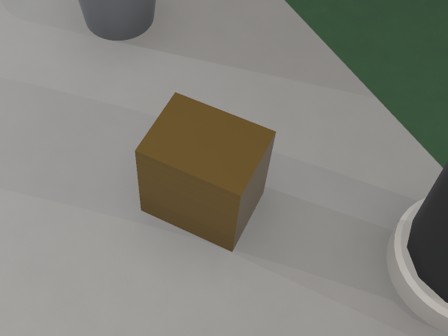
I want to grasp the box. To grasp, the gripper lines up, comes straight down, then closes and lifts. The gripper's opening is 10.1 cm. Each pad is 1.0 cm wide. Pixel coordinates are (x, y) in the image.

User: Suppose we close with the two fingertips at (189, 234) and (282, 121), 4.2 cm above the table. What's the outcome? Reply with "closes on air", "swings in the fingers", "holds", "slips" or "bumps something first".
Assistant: holds
